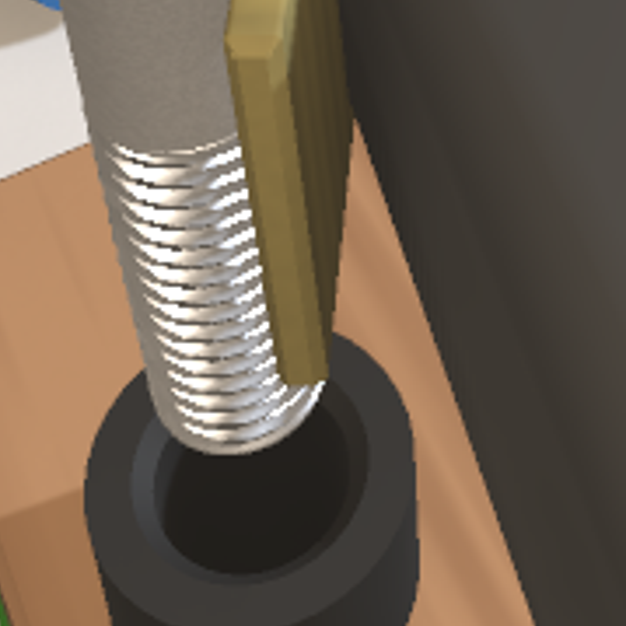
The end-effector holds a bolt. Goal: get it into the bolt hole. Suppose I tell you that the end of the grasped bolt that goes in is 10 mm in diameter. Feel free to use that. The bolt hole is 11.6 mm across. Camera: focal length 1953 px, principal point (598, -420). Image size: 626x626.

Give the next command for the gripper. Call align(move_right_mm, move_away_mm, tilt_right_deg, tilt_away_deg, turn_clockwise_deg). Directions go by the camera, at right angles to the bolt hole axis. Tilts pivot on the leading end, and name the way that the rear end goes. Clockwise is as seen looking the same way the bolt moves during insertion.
align(-0.1, -0.3, 1, -1, 0)
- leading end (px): (240, 376)
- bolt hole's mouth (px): (251, 466)
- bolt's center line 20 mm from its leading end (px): (199, 153)
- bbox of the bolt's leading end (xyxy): [153, 300, 325, 457]
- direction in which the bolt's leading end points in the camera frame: [-0.01, 0.80, 0.60]
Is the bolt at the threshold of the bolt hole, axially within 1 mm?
no
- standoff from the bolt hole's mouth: 9.2 mm
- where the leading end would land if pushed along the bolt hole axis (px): (252, 460)
